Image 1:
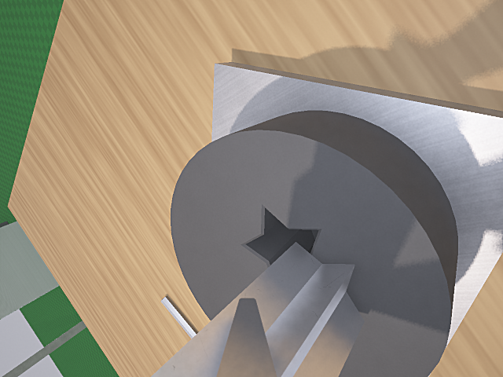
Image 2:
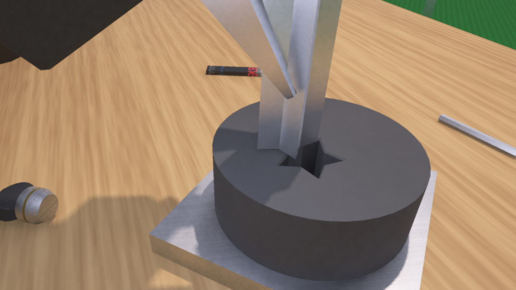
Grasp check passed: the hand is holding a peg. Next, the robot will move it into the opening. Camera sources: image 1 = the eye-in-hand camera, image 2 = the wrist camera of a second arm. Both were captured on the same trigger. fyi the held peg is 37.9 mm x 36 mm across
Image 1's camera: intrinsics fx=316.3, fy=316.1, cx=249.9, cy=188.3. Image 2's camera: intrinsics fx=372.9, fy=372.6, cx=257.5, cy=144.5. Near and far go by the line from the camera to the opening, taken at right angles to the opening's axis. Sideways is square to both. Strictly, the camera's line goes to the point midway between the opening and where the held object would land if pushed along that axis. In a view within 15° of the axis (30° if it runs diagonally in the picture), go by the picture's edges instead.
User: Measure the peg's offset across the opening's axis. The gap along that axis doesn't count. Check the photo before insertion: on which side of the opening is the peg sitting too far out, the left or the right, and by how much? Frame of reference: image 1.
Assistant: The right, 19 mm
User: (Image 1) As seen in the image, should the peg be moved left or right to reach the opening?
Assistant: Left
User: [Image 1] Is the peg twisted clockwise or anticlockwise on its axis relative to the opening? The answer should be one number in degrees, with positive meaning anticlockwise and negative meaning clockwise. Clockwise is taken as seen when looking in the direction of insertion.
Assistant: 5.5
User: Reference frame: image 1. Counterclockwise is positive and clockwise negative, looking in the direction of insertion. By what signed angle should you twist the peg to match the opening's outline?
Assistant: -5.5°
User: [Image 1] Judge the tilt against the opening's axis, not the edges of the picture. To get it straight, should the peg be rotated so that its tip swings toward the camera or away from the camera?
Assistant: Toward the camera
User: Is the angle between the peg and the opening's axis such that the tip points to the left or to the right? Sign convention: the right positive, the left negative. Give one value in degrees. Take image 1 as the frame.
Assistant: 2.5
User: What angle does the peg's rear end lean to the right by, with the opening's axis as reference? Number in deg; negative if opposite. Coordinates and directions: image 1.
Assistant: -2.5
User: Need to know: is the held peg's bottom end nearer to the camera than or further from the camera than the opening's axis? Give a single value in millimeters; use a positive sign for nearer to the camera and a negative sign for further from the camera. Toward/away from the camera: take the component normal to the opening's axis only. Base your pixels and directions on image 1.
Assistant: 0
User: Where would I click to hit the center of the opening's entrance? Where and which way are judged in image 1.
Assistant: [283, 252]
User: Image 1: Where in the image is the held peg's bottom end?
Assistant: [320, 285]
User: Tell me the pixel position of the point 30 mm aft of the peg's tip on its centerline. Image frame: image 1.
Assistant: [282, 335]
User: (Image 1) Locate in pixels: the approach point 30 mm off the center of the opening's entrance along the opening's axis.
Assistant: [242, 296]
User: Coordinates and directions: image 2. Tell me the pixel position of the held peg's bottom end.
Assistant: [284, 140]
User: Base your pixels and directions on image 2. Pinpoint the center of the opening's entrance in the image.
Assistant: [308, 155]
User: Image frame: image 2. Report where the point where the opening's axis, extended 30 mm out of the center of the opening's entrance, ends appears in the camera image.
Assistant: [314, 110]
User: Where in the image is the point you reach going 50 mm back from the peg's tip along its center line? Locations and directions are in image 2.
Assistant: [292, 64]
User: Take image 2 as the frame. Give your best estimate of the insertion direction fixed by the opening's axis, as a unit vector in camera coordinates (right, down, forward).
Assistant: [-0.04, 0.83, 0.56]
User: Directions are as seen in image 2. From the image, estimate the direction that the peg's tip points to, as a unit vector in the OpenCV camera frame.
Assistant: [-0.05, 0.80, 0.60]
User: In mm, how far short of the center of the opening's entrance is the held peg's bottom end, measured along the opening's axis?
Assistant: 1 mm
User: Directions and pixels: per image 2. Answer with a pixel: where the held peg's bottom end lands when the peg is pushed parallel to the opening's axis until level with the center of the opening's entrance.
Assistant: [284, 142]
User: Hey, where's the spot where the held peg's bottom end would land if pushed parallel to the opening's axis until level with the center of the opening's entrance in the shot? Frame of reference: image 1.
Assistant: [321, 283]
